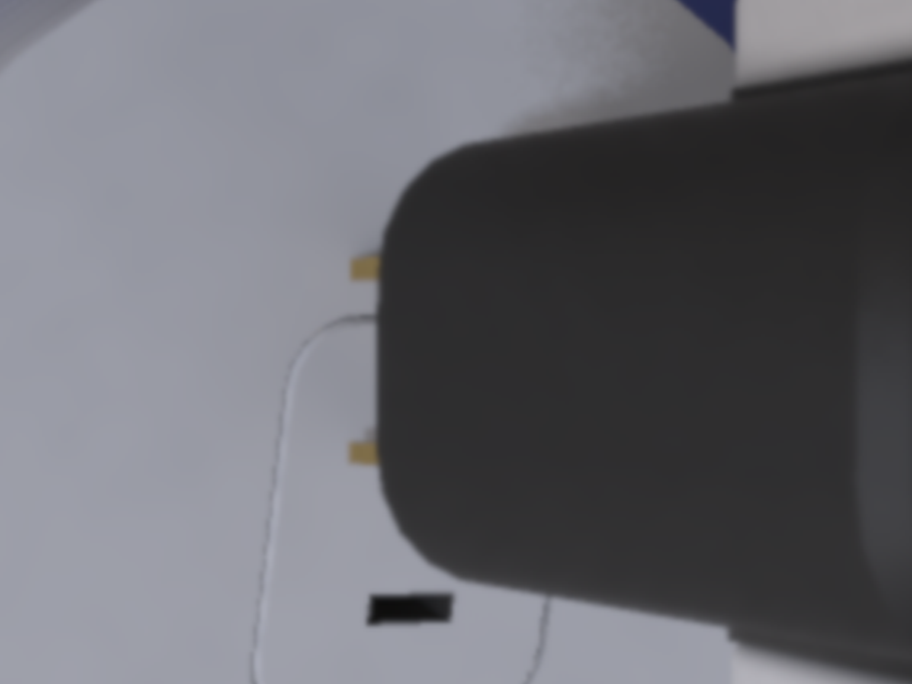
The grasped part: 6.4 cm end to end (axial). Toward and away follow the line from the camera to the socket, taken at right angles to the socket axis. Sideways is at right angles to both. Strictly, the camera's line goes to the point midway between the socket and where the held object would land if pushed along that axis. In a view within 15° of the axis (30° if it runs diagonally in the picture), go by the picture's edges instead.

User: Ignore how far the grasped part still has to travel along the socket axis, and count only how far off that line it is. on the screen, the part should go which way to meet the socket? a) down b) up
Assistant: a

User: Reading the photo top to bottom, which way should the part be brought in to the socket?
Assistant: Toward the bottom

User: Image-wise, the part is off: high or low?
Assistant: High

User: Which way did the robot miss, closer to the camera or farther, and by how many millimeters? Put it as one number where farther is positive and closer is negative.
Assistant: -10 mm

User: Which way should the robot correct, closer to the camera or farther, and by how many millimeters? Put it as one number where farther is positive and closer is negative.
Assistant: +10 mm

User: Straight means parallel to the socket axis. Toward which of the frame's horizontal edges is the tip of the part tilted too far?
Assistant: Toward the bottom edge

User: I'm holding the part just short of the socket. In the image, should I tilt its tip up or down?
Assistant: Up

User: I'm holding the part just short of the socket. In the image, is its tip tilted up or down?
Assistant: Down
